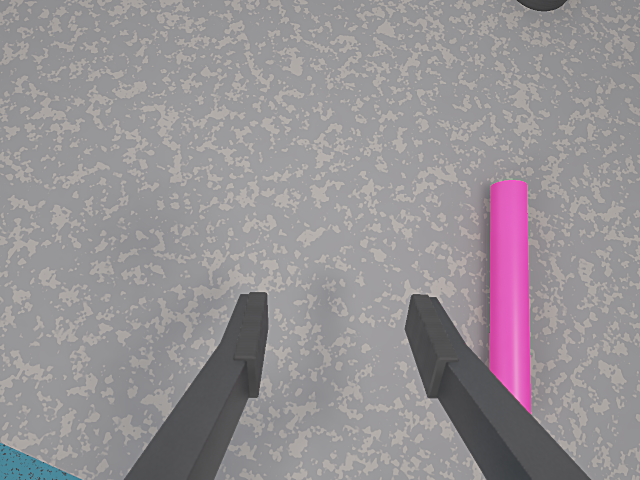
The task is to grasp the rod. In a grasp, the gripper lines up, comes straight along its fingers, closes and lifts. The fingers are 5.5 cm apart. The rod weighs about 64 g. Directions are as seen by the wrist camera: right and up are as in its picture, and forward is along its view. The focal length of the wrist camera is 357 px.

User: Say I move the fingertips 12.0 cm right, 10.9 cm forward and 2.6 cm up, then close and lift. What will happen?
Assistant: It's held firmly, and lifts cleanly.

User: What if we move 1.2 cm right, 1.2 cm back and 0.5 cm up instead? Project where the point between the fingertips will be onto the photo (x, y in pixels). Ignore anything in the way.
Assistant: (373, 305)

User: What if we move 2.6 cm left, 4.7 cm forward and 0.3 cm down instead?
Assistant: (284, 298)
